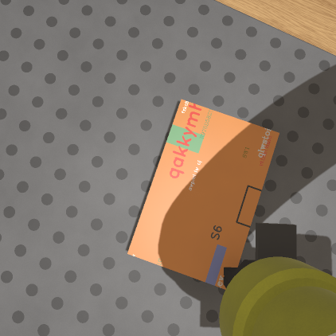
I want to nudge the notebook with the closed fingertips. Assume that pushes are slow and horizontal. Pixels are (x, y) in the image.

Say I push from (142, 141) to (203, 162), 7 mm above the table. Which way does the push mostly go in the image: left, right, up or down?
right

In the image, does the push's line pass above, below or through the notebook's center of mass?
Above it

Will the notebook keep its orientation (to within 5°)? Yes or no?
No
